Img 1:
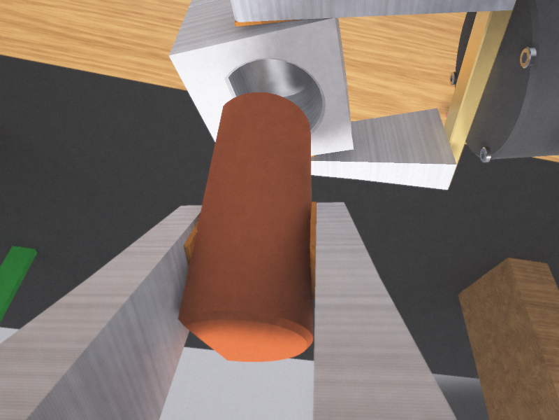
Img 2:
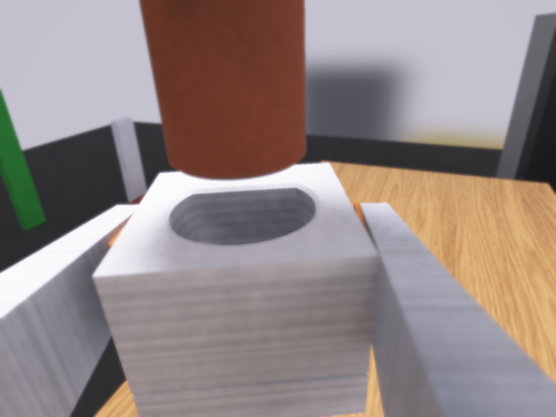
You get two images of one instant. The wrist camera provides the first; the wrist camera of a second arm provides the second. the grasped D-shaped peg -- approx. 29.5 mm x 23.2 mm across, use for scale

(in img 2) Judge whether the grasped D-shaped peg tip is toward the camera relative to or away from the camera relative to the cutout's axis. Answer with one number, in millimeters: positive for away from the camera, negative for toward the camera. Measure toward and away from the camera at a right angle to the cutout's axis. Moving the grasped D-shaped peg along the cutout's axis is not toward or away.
+2.1

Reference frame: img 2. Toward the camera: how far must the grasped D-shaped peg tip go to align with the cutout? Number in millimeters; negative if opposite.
+2.1

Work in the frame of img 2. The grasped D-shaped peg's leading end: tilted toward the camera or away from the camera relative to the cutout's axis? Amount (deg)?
0°

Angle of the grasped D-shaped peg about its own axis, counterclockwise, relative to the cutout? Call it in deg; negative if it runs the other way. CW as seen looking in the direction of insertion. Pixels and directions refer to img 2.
-1

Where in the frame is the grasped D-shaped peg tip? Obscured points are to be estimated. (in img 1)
(263, 130)

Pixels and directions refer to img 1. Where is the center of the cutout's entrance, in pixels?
(271, 107)

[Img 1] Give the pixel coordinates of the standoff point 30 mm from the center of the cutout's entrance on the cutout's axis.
(264, 176)

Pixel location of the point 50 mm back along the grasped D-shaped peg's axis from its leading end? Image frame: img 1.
(247, 277)

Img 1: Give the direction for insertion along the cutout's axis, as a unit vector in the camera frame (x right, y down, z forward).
[0.04, -0.80, 0.59]

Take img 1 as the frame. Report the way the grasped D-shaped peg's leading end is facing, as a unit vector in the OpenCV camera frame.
[0.03, -0.80, 0.60]

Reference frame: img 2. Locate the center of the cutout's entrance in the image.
(242, 204)

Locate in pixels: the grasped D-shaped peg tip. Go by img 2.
(238, 157)

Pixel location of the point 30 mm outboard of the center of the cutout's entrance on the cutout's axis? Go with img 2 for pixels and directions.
(228, 62)

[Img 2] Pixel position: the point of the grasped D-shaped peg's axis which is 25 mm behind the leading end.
(226, 30)

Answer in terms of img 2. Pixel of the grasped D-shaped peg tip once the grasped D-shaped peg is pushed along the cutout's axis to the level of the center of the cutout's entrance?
(243, 200)

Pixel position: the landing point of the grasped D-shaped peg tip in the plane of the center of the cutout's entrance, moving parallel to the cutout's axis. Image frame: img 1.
(265, 108)

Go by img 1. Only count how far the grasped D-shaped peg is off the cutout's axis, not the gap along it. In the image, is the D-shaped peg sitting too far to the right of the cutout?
No

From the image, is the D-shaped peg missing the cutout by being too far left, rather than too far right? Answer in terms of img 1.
Yes
